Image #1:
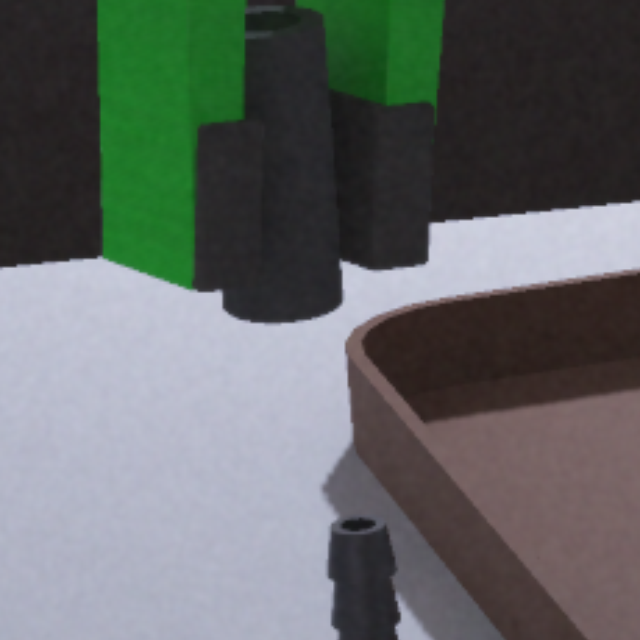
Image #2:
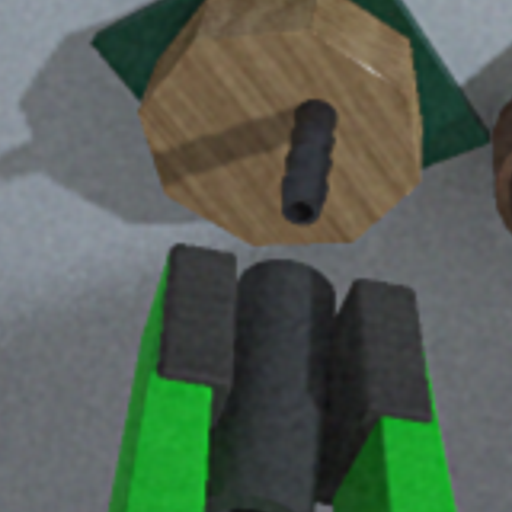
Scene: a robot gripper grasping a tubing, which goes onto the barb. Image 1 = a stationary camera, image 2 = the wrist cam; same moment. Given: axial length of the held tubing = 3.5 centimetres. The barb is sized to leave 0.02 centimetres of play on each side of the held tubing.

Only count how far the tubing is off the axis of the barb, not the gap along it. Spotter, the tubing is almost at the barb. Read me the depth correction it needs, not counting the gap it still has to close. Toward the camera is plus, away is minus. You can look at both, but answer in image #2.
-9.5 mm

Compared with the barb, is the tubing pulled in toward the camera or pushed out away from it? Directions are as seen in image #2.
Pulled in
